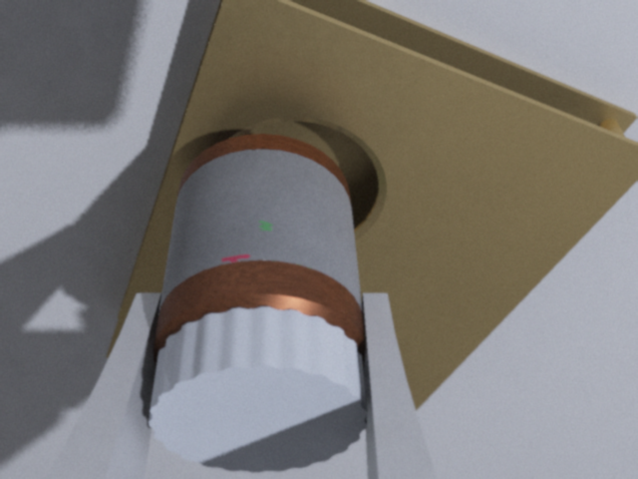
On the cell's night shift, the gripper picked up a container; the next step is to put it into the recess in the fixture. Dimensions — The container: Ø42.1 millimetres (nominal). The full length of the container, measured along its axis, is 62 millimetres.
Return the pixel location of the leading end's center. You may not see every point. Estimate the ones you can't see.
[264, 197]

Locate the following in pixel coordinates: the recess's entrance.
[296, 193]

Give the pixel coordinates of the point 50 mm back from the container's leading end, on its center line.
[260, 369]

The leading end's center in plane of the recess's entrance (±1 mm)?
No

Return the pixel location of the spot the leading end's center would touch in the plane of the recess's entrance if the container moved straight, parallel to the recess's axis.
[266, 177]

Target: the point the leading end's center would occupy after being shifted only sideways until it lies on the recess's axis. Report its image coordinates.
[295, 213]

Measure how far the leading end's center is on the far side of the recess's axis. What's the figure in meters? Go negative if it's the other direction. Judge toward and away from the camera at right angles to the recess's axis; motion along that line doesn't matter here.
-0.005

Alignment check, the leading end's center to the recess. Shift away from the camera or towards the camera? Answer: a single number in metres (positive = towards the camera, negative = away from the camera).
-0.005

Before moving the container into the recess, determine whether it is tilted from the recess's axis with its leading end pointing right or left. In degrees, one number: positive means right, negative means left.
-2.6

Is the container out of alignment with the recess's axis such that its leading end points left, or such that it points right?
Left

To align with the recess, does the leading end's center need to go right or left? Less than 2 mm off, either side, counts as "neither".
Right

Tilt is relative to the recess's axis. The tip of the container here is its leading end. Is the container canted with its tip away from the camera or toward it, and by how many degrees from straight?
Tip toward the camera, 2.6°

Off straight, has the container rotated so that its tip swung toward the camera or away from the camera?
Toward the camera
